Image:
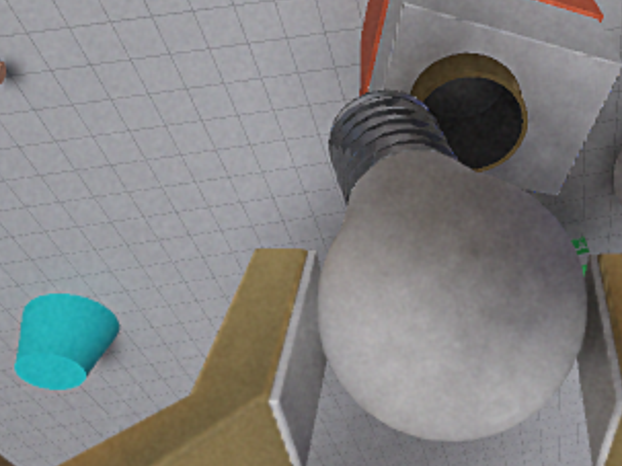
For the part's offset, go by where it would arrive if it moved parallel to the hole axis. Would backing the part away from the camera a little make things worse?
No

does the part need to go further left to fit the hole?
no

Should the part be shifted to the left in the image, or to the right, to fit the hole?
It should be shifted to the right.

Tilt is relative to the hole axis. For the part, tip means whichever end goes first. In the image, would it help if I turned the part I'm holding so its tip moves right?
Yes

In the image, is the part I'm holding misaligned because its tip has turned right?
No

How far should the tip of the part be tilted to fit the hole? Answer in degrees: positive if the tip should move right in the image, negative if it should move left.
+12°
